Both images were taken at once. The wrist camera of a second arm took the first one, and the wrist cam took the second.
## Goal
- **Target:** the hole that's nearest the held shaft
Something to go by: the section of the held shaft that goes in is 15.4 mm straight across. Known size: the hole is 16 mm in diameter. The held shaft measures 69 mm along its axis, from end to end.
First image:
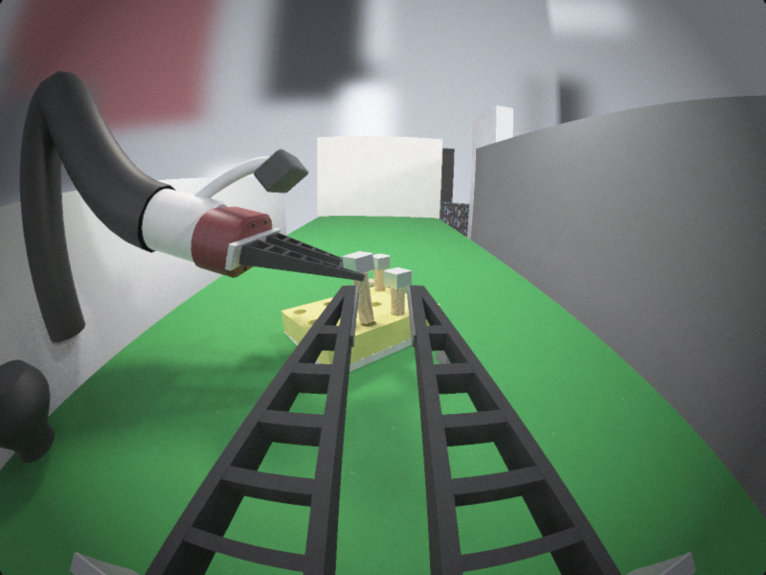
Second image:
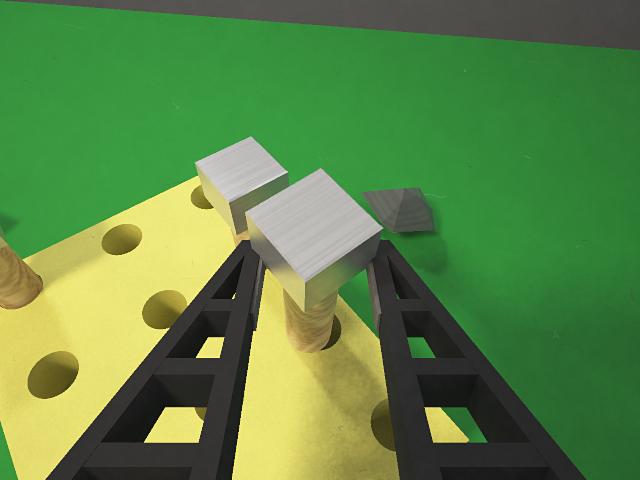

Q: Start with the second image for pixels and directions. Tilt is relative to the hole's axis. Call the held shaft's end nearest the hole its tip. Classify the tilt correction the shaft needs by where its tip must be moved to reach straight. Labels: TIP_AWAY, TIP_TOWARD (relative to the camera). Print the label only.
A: TIP_TOWARD
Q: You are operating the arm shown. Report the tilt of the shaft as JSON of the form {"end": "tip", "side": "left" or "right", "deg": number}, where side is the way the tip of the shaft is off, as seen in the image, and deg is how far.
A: {"end": "tip", "side": "left", "deg": 2}
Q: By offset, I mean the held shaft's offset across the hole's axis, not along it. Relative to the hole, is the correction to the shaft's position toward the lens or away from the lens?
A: Away from the lens
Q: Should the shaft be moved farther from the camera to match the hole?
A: Yes
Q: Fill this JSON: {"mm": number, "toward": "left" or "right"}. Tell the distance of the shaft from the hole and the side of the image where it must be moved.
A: {"mm": 3.6, "toward": "right"}
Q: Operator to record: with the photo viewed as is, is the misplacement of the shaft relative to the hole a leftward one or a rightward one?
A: Leftward
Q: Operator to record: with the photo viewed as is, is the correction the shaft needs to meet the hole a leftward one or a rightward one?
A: Rightward
